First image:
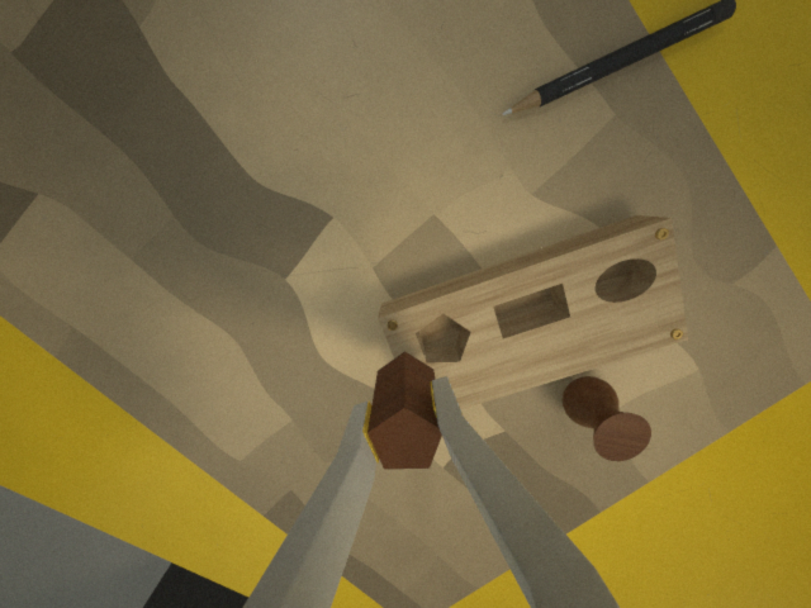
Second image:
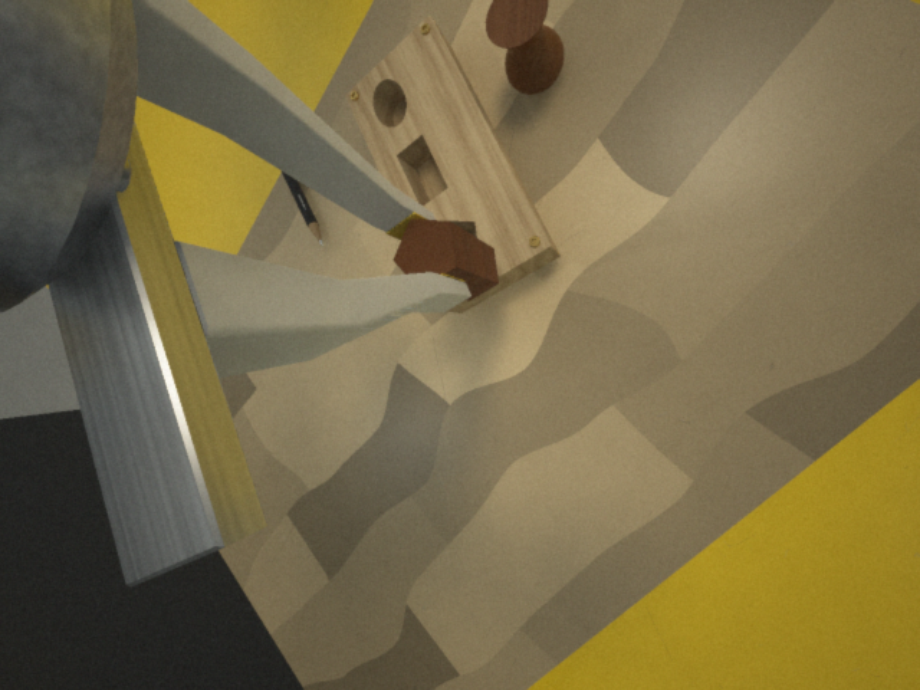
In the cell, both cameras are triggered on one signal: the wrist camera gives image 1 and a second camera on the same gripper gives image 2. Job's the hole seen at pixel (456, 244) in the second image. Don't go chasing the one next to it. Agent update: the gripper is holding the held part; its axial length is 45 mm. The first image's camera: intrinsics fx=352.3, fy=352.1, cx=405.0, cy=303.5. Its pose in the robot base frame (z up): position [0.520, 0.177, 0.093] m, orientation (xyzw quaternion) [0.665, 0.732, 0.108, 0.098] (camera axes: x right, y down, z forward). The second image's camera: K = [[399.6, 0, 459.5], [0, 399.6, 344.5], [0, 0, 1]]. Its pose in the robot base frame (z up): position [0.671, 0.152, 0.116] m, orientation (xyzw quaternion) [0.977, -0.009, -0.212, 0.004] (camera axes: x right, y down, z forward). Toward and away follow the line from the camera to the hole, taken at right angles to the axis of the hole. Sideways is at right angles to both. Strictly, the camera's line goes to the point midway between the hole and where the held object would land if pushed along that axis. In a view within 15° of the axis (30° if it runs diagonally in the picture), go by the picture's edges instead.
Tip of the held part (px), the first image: (405,378)
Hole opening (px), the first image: (443,340)
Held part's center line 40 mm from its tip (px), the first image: (405,432)
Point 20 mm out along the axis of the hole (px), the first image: (447,358)
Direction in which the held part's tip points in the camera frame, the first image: [0.00, -0.29, 0.96]
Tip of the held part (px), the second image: (473,271)
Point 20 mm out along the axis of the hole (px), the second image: (437,234)
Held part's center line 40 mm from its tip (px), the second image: (432,254)
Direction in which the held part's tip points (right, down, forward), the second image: [0.42, -0.01, 0.91]
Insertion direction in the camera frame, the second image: [0.42, -0.01, 0.91]
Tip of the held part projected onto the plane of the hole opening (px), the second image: (484,275)
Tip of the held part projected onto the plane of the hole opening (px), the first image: (405,365)

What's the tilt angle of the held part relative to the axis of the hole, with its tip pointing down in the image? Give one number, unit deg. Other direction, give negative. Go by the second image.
0

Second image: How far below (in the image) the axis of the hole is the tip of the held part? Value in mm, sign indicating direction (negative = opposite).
8.1

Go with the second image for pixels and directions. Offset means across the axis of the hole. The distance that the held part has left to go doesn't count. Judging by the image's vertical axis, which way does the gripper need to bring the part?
Up

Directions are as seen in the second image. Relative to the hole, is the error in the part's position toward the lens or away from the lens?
Toward the lens

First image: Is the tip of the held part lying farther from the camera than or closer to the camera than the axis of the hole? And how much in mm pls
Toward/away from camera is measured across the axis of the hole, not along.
Farther, 10.7 mm

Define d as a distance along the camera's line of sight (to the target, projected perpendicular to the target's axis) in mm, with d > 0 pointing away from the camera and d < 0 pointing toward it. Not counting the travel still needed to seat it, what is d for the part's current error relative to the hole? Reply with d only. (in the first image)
10.7
